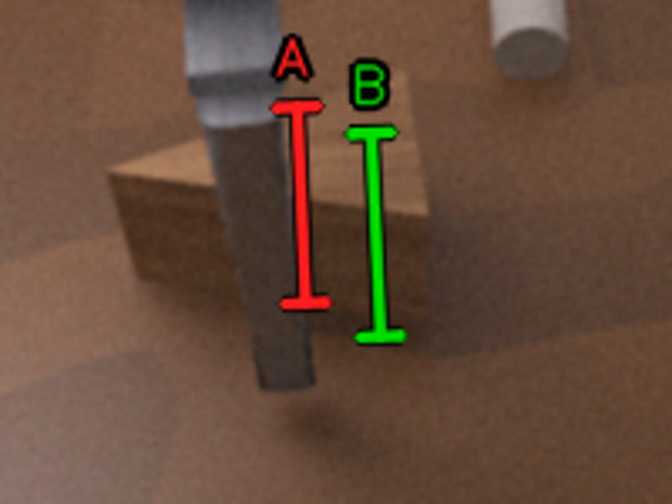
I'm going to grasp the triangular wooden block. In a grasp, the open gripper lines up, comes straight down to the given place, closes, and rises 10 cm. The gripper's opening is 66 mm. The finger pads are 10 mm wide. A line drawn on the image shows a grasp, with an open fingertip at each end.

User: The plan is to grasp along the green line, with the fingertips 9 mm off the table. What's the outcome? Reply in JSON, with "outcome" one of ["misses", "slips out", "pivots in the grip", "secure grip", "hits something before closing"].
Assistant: {"outcome": "secure grip"}
